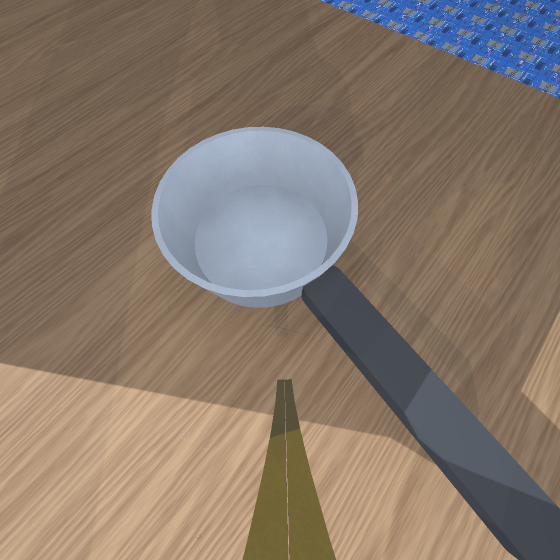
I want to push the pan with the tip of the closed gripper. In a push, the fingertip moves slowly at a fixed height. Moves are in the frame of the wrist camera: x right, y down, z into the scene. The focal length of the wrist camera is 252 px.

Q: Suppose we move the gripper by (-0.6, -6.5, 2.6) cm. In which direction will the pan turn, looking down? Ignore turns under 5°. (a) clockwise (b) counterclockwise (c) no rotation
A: c
